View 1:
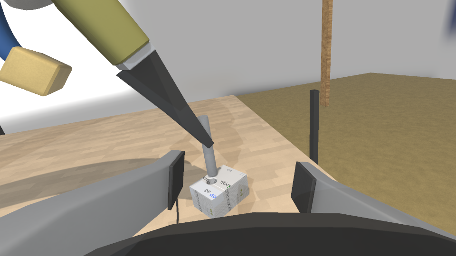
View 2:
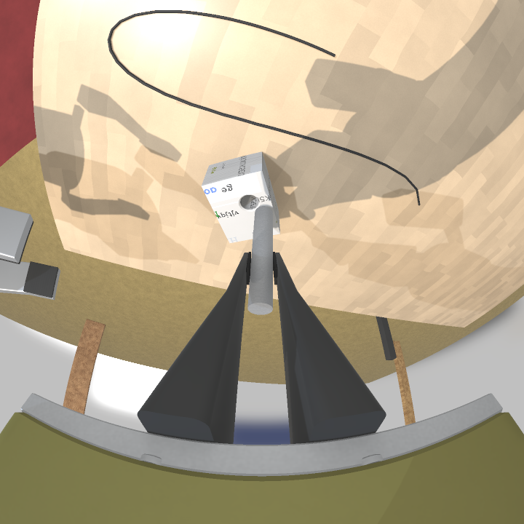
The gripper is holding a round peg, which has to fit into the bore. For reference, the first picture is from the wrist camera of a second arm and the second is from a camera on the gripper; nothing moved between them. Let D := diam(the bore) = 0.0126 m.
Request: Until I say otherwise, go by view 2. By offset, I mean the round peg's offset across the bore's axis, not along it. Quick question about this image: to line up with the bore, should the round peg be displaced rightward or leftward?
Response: It should be displaced leftward.
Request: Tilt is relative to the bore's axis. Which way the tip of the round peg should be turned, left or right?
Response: It should be turned to the left.
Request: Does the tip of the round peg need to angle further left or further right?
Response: Further left
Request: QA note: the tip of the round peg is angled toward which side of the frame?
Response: Right
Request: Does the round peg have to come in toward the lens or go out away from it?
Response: in
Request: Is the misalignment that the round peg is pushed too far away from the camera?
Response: Yes
